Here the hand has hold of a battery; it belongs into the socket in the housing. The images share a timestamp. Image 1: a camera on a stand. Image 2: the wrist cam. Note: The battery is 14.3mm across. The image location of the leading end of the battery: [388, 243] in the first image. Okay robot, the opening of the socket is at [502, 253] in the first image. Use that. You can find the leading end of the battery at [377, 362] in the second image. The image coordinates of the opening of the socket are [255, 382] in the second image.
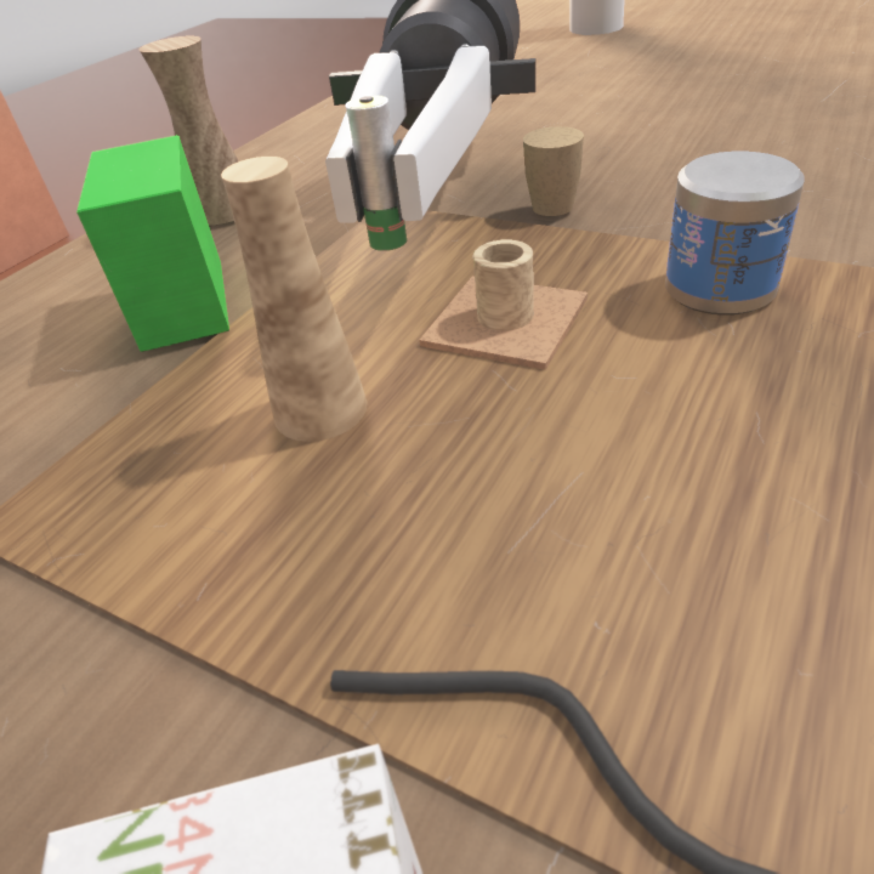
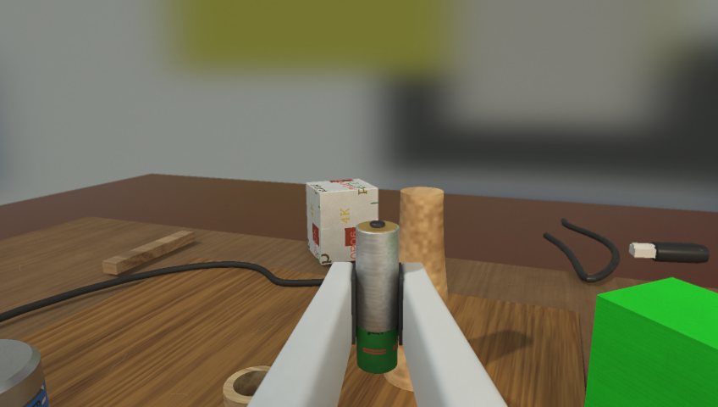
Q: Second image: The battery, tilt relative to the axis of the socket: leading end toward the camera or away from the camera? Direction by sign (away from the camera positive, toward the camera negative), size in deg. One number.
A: +1
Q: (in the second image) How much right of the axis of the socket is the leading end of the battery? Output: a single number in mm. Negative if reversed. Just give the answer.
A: +43
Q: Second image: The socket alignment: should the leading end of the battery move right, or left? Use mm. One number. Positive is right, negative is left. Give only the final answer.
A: -43
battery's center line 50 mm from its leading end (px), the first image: [366, 101]
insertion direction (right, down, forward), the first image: [0.10, 0.75, 0.66]
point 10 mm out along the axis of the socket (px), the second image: [254, 357]
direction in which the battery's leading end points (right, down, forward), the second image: [0.01, 0.97, 0.25]
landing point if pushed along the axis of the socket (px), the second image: [377, 379]
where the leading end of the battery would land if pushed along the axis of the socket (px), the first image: [391, 259]
